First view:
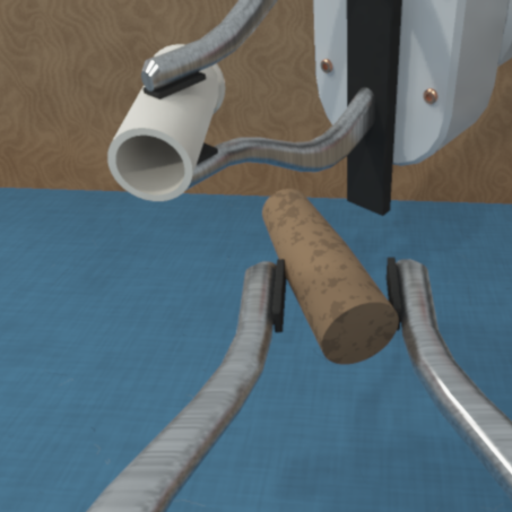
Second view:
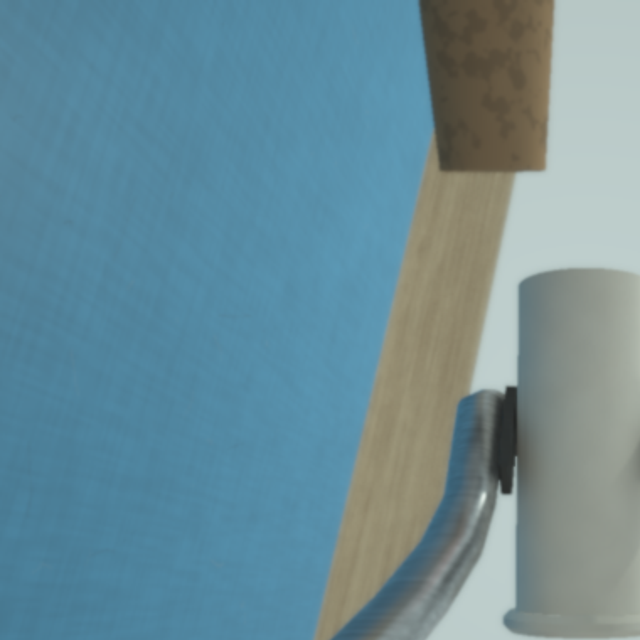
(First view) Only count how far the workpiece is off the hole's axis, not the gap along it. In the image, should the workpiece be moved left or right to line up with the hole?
Left

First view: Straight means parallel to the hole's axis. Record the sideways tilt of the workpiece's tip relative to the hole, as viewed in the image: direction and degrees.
Left, 21°
